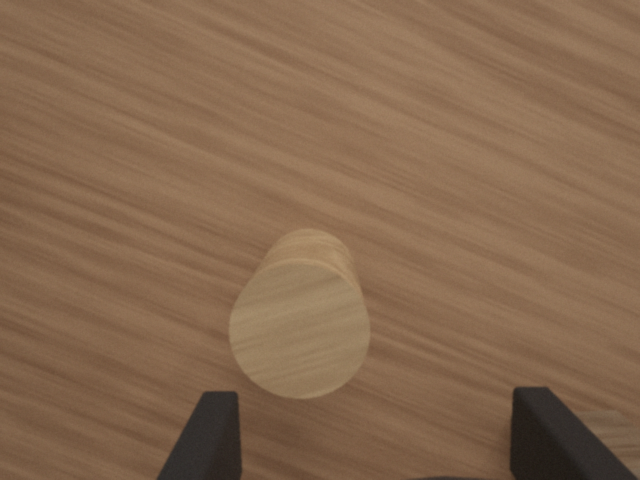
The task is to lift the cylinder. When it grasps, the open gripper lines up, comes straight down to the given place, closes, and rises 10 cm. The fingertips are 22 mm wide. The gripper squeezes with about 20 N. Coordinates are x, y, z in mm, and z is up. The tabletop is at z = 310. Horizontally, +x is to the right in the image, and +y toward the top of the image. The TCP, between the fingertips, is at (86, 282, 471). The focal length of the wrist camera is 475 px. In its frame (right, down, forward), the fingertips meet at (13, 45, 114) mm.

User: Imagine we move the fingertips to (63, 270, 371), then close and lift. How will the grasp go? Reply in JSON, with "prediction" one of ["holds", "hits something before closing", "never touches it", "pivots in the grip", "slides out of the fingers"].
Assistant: {"prediction": "holds"}

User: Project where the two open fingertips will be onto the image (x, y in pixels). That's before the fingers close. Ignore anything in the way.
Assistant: (230, 333) and (371, 331)

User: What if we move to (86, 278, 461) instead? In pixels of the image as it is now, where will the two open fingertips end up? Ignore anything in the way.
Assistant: (248, 424) and (493, 421)
